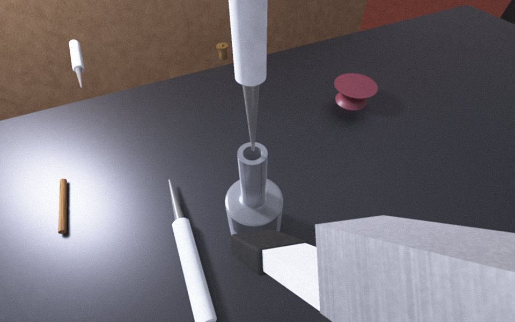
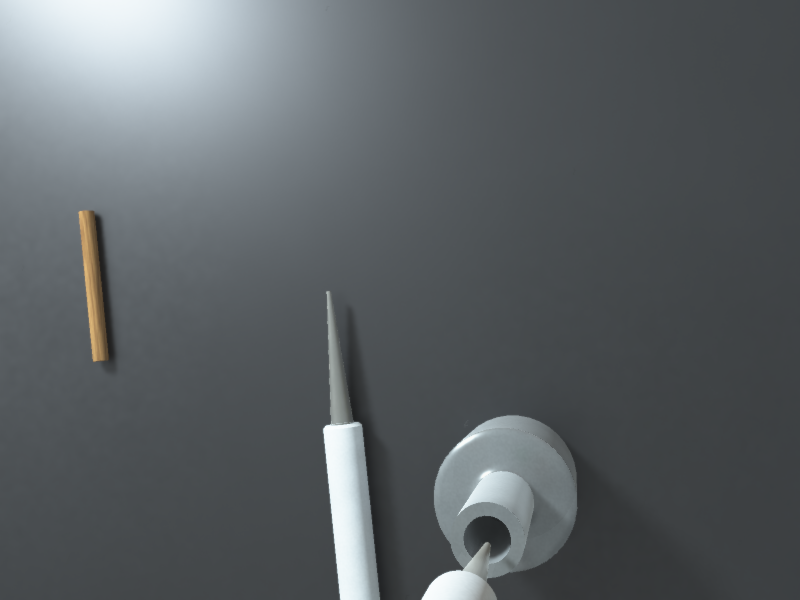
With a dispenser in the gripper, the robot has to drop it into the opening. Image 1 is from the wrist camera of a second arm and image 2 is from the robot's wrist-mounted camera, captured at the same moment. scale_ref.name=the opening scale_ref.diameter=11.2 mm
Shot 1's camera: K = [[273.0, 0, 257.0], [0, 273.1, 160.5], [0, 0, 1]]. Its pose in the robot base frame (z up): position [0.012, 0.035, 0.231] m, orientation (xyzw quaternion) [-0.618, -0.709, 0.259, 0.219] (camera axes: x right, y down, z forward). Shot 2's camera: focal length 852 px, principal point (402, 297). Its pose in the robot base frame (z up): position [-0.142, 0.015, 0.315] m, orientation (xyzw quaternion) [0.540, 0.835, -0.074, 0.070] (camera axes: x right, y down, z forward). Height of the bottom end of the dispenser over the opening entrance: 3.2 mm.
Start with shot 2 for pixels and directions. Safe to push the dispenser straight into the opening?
Yes. It's lined up and straight, so guide it straight in.
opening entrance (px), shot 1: (252, 153)
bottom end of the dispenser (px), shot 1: (253, 150)
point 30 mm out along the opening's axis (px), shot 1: (250, 113)
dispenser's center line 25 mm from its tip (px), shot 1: (252, 116)
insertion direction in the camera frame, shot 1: [0.01, 0.64, 0.77]
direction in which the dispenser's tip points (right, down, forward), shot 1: [0.01, 0.64, 0.77]
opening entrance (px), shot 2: (487, 539)
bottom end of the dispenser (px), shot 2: (487, 545)
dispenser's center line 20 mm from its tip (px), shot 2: (477, 568)
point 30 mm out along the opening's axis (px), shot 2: (472, 574)
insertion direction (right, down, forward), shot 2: [0.20, 0.05, 0.98]
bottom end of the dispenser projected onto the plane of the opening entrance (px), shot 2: (488, 542)
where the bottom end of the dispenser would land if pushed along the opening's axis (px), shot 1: (253, 153)
